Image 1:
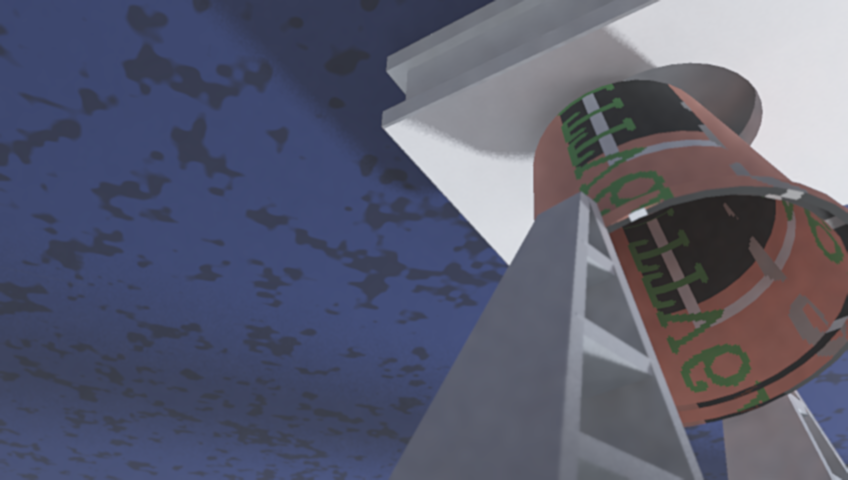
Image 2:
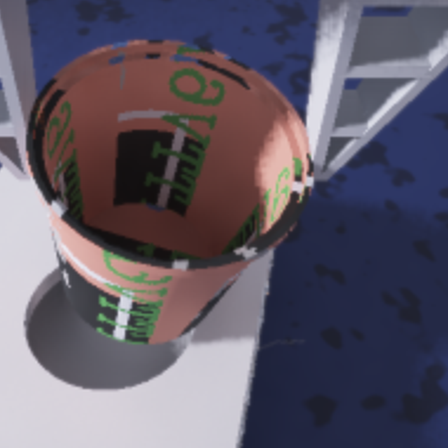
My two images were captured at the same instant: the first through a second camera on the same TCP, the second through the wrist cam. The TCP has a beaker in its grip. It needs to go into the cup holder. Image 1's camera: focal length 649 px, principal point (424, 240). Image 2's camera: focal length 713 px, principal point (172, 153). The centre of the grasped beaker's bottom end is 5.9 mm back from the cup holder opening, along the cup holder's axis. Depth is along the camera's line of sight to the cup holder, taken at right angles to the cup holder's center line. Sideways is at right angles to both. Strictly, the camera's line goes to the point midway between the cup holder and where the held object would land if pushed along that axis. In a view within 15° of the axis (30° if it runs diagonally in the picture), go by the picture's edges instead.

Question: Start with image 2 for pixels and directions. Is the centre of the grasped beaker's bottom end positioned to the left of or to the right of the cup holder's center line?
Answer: Right
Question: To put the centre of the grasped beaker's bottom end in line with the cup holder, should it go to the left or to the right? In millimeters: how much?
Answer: 6.4 mm left
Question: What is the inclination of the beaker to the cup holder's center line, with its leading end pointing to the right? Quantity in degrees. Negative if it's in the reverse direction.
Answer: -8
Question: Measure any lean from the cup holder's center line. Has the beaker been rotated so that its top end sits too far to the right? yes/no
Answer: yes
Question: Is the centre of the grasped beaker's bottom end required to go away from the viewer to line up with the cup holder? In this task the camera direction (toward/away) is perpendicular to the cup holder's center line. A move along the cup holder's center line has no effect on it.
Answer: No
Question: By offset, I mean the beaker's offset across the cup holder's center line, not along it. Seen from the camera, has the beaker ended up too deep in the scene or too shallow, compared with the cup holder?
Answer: Too deep
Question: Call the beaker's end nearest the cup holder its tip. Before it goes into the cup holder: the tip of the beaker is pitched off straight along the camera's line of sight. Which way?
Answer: Away from the lens
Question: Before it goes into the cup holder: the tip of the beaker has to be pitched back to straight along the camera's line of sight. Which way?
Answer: Toward the lens
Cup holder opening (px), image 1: (663, 137)
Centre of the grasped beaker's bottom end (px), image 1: (620, 161)
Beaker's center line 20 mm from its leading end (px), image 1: (653, 233)
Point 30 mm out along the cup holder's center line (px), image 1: (703, 278)
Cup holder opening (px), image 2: (110, 313)
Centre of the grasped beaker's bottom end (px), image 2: (141, 268)
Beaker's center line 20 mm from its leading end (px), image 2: (155, 211)
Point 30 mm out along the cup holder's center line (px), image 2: (100, 199)
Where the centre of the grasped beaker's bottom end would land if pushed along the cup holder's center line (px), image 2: (142, 288)
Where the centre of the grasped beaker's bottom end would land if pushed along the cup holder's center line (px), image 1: (615, 137)
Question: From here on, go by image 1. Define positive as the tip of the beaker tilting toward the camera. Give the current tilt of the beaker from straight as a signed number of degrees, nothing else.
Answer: -13
